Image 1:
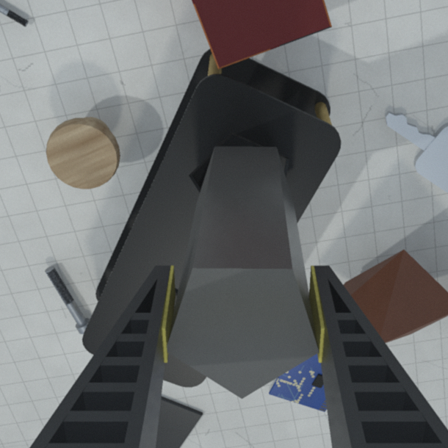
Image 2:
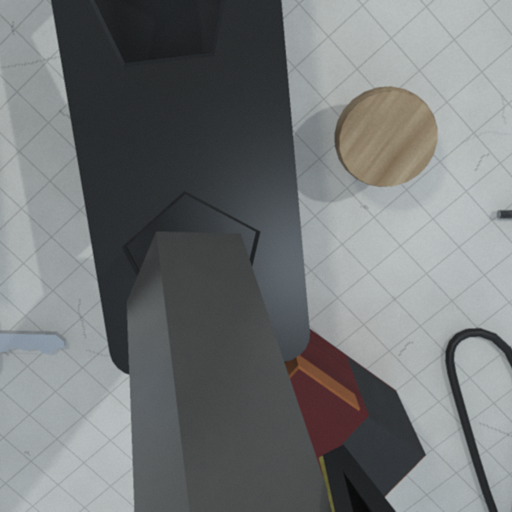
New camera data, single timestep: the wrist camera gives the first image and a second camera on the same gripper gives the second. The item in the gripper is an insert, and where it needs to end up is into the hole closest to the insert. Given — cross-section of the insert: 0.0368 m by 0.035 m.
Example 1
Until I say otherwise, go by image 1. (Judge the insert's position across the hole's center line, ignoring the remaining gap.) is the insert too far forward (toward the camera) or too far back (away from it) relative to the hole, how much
too far forward, 2.5 mm
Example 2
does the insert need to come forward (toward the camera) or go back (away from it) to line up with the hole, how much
back, 2.5 mm
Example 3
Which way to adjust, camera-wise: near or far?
Far.
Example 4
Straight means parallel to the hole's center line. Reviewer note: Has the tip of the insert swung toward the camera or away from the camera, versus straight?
The tip has swung 8° away from the camera.
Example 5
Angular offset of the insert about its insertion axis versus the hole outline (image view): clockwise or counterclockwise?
counterclockwise
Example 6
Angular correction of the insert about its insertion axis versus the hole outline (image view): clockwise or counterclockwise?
clockwise
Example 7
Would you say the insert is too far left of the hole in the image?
No
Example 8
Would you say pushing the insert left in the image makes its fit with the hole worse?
No
